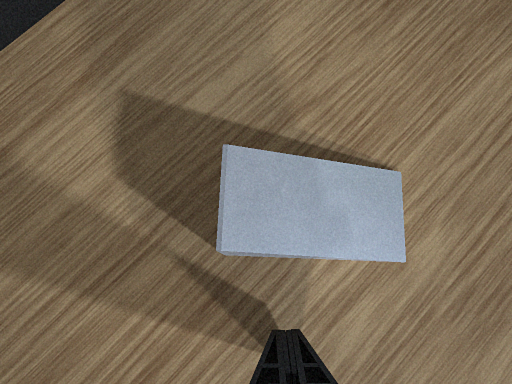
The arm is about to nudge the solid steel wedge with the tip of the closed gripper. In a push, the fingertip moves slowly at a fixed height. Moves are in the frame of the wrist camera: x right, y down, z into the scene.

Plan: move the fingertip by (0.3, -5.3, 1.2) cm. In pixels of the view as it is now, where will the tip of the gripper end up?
(290, 220)

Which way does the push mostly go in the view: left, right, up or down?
up

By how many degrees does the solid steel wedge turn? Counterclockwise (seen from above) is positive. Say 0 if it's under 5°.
0
